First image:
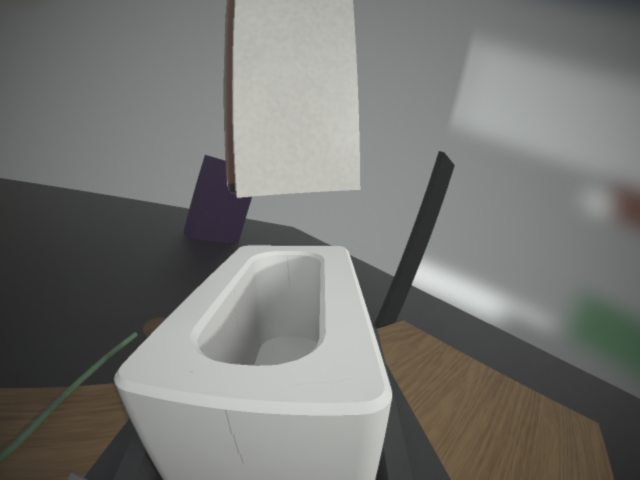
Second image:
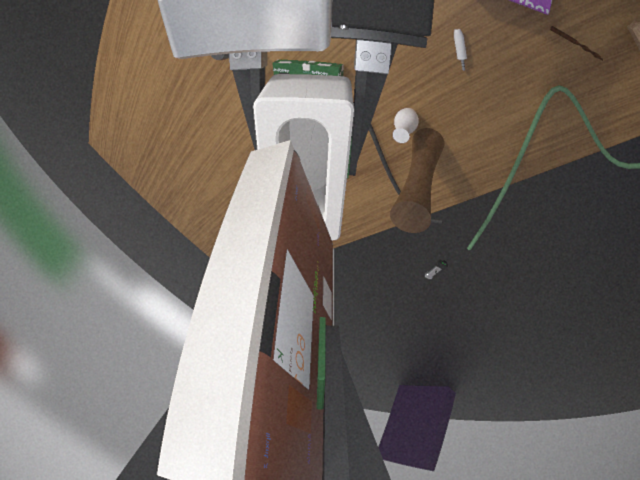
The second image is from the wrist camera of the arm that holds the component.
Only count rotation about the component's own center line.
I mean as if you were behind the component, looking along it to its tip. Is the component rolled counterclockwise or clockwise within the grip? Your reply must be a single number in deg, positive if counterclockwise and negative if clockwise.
18
